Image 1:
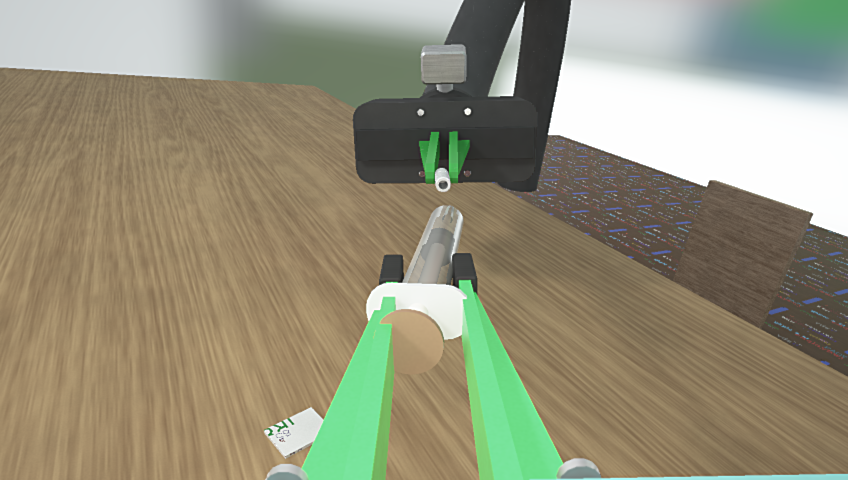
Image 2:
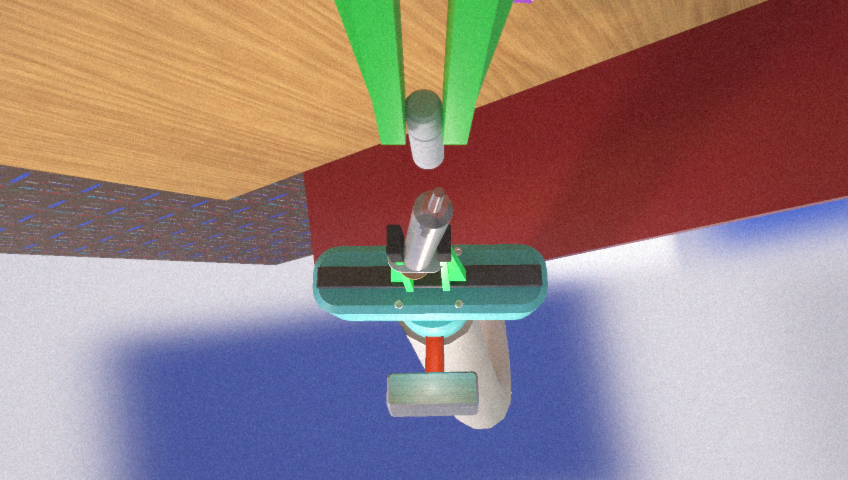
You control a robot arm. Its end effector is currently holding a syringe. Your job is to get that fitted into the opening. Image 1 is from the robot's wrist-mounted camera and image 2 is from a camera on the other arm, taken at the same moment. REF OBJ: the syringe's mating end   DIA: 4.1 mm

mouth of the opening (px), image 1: [443, 184]
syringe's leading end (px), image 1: [450, 209]
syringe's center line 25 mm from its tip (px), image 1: [444, 227]
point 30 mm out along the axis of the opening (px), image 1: [445, 199]
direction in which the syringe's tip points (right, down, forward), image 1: [0.13, -0.33, 0.93]
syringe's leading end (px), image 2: [439, 192]
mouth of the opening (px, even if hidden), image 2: [428, 155]
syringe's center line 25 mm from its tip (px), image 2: [431, 215]
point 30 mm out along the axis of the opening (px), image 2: [432, 195]
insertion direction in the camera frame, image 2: [-0.05, -0.25, -0.97]
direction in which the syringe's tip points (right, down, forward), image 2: [0.08, -0.23, -0.97]
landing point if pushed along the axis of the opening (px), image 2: [435, 144]
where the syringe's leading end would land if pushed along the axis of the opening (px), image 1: [446, 190]
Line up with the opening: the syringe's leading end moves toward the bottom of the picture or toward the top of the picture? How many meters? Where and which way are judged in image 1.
0.0027 m up
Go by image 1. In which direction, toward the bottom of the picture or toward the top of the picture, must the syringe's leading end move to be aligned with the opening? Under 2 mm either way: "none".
up
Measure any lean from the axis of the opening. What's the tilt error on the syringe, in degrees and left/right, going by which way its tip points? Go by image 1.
8° right
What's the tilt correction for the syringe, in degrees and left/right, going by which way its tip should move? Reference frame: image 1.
8° left
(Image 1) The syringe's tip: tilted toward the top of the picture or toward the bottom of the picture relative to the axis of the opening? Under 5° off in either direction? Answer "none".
none
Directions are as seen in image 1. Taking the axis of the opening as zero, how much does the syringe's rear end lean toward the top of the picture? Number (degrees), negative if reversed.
-1
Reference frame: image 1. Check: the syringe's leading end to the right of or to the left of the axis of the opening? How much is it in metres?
0.0018 m right
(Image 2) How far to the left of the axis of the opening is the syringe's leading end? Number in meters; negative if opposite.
-0.0019
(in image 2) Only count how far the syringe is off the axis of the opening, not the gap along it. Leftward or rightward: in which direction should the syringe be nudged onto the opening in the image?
Leftward
